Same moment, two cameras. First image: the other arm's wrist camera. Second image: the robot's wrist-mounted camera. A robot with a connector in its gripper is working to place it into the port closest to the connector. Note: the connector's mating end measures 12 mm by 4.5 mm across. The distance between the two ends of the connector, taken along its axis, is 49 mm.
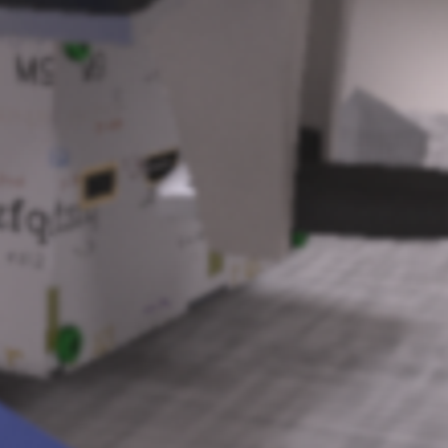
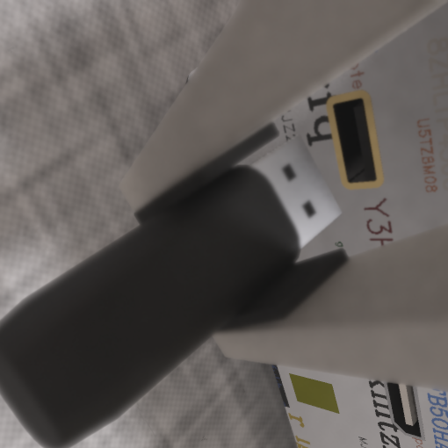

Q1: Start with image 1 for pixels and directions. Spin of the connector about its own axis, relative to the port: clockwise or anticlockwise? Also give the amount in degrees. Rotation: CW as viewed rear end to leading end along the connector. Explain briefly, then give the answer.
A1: Across its leading end, its midline runs from [167, 176] to [171, 200]
Matched to the port, that would run from [169, 175] to [169, 201]
So it's rolled about 19° anticlockwise
Answer: 19° anticlockwise
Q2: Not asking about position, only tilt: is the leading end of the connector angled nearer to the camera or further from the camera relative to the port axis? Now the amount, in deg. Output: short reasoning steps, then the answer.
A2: If it were straight, the connector would be seen about 66° from end-on
It's seen about 64° from end-on
Its rear end leans 66 - 64 = 2° nearer to the camera, so its leading end points further from the camera
Answer: 2° further
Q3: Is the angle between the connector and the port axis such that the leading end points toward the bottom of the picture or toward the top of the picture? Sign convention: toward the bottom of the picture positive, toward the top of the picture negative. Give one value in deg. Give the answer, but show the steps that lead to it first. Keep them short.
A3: Leading end at [169, 188]
30 mm back along its center line: [340, 199]
If it were straight, that would be at [342, 207]
The difference has a component of 8.6 px toward the top of the picture
At about 6.33 px/mm, that's 8.6 / 6.33 = 1.4 mm
Its rear end leans asin(1.4 / 30) = 3° that way, so its leading end points toward the bottom of the picture
Answer: 3
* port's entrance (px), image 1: [99, 184]
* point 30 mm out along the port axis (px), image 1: [264, 203]
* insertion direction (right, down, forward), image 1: [-0.90, -0.09, 0.42]
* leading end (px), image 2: [308, 180]
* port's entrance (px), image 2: [355, 142]
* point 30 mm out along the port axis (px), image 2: [226, 239]
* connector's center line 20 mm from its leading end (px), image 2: [218, 247]
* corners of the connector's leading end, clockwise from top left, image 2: [275, 148], [300, 132], [343, 213], [316, 224]
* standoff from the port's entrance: 13.1 mm
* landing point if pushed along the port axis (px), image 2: [359, 142]
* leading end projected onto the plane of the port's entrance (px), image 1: [99, 180]
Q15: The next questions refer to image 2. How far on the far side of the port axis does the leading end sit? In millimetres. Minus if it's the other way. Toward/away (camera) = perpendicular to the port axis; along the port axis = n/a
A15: -0.6
